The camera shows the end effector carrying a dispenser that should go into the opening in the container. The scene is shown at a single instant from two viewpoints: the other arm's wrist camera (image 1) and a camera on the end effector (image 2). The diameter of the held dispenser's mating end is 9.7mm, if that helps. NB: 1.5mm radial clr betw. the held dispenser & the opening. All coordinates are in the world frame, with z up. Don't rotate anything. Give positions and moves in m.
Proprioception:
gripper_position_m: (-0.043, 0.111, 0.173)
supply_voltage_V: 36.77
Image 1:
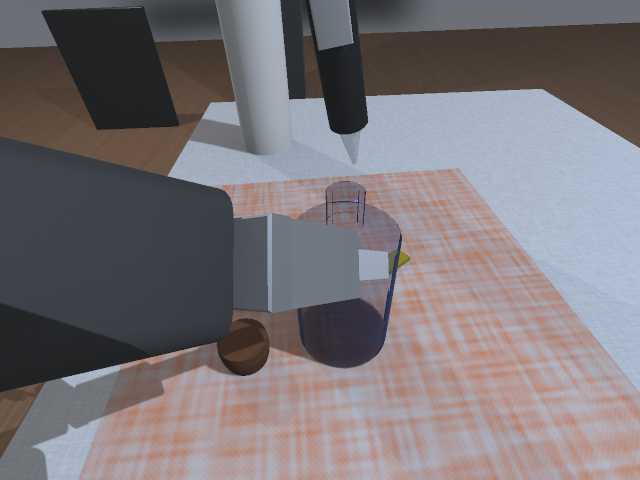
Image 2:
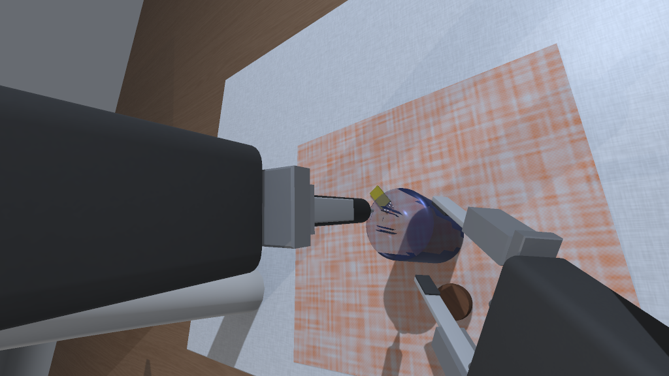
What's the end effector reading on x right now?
-0.043 m
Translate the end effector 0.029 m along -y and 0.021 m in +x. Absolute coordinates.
(-0.022, 0.082, 0.173)
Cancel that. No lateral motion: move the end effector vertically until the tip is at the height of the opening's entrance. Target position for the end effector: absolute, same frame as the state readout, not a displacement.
(-0.043, 0.111, 0.158)
